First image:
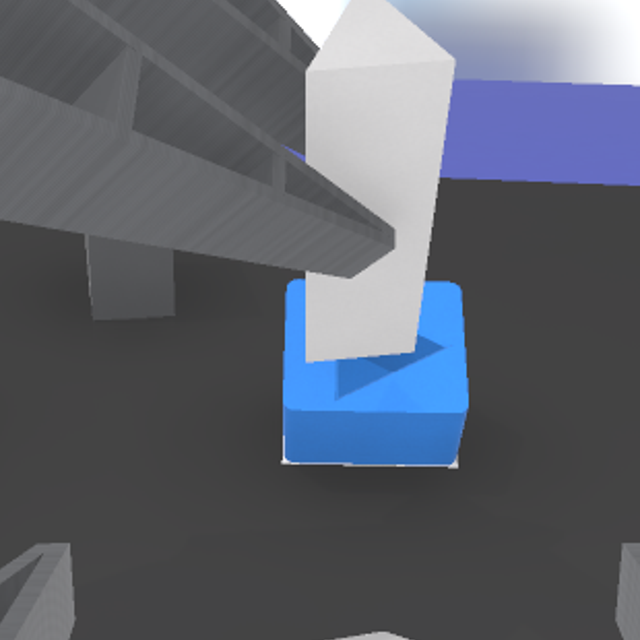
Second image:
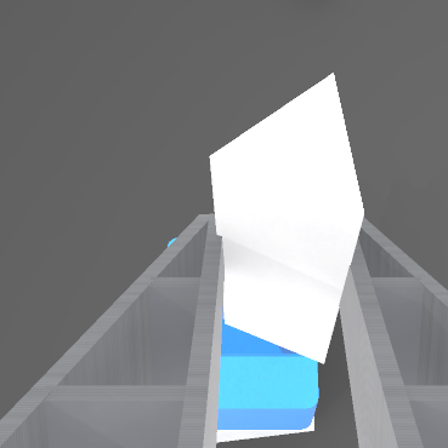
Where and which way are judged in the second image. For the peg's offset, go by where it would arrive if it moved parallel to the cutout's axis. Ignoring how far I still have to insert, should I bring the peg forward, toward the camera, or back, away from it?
I should bring it back.

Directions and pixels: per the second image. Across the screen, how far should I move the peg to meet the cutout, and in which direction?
9.9 mm to the left

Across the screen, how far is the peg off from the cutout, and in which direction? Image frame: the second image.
9.9 mm to the right

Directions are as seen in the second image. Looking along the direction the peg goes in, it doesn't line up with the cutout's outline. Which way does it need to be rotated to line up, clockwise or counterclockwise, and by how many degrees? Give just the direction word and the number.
counterclockwise 22

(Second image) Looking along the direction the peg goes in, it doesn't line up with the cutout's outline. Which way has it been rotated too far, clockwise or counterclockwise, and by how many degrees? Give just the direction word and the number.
clockwise 22
